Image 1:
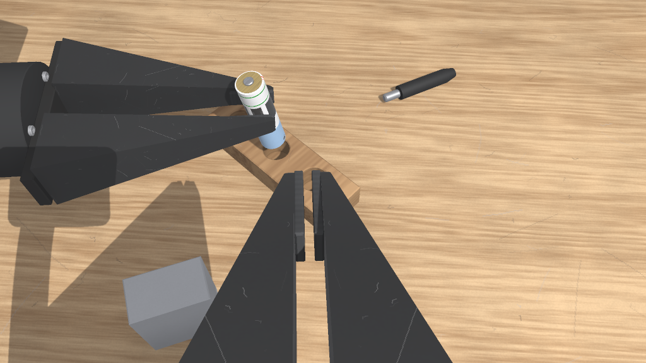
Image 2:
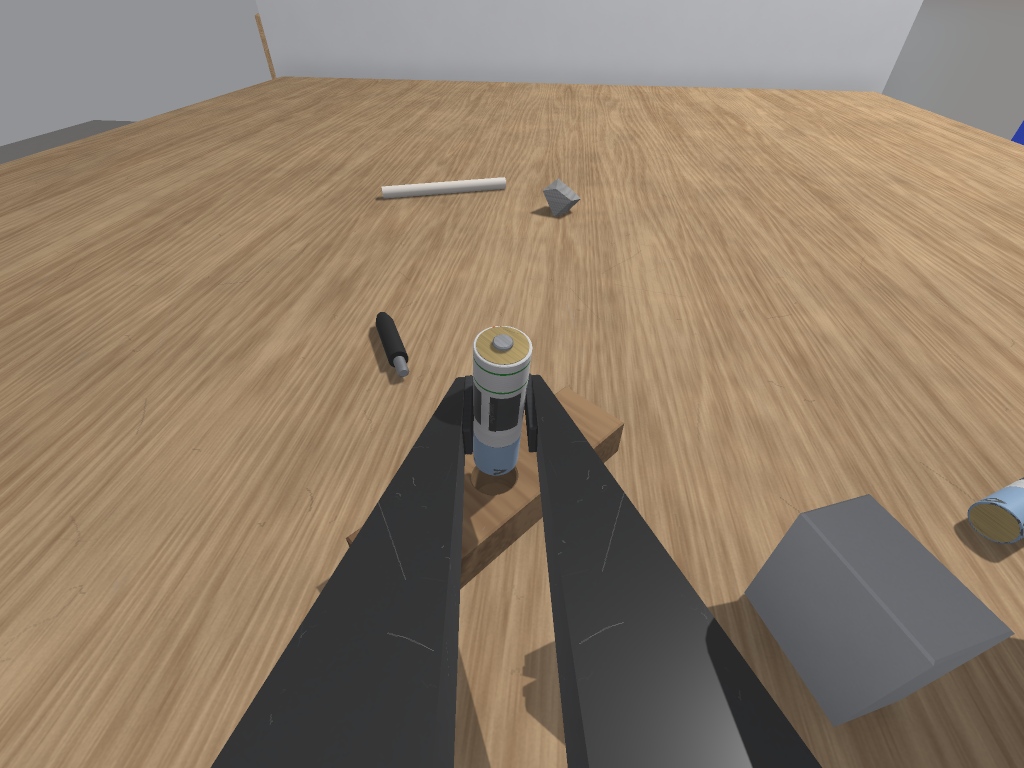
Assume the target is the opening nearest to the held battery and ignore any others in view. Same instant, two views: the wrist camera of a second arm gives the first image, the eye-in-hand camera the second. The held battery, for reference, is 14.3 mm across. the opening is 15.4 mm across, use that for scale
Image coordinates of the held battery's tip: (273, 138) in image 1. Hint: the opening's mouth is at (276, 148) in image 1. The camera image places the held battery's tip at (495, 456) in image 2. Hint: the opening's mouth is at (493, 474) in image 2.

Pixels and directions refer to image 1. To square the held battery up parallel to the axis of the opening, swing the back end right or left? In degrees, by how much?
Right, 9°

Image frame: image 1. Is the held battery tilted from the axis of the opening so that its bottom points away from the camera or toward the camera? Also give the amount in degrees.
Away, 2°

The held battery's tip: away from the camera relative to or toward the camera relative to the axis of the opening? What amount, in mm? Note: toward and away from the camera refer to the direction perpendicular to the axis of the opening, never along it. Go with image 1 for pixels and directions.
Toward, 1 mm

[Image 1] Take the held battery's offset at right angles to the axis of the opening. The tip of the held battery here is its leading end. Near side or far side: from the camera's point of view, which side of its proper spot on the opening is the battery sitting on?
Near side
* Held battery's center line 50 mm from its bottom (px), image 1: (248, 82)
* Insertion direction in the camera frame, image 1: [0.01, 0.53, 0.85]
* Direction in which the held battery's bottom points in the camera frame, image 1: [0.15, 0.47, 0.87]
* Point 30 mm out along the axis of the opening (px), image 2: (492, 410)
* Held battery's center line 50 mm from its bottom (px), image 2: (502, 344)
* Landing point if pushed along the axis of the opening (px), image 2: (496, 476)
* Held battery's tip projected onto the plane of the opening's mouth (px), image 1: (274, 149)
